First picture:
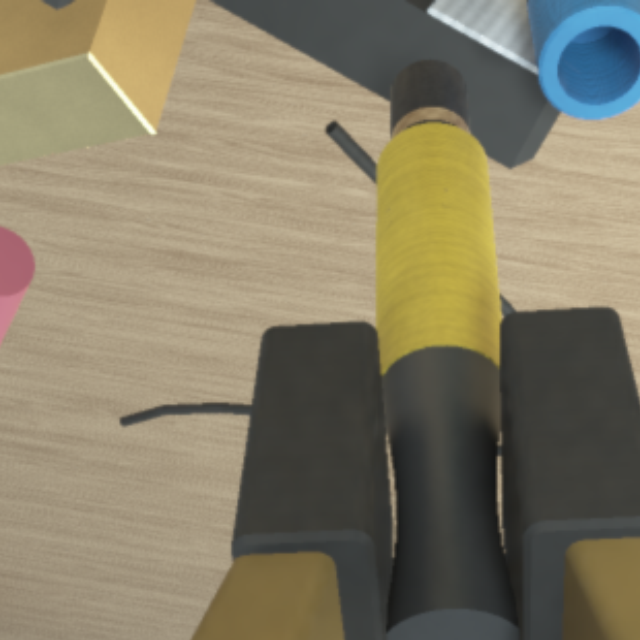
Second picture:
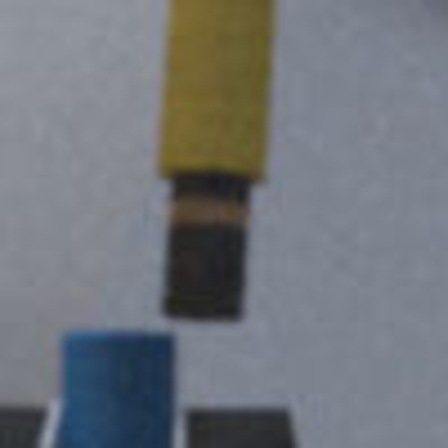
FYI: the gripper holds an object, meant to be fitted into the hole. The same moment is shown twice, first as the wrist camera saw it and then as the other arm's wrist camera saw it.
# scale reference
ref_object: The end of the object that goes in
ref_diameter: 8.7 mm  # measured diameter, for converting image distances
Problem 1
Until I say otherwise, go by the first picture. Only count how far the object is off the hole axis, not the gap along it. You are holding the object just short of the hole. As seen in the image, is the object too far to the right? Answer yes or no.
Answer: No

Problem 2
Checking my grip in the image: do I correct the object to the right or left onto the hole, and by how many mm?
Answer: Right, 19.3 mm

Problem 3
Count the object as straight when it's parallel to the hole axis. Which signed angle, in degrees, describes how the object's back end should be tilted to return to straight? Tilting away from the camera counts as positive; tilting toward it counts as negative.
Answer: -4°

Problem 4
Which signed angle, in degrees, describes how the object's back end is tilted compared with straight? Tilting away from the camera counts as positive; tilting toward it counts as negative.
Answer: +4°

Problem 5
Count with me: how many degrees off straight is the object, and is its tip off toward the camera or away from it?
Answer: 4 degrees, toward the camera.
